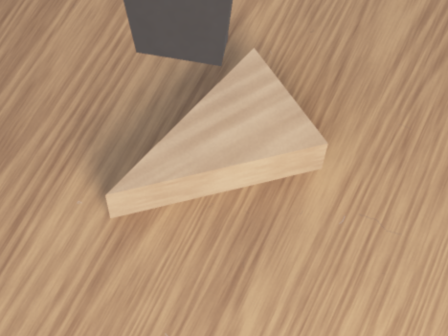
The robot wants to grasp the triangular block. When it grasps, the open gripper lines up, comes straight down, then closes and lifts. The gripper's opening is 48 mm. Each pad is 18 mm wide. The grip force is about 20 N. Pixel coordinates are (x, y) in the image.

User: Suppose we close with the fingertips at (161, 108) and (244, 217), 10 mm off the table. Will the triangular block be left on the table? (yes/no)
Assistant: no
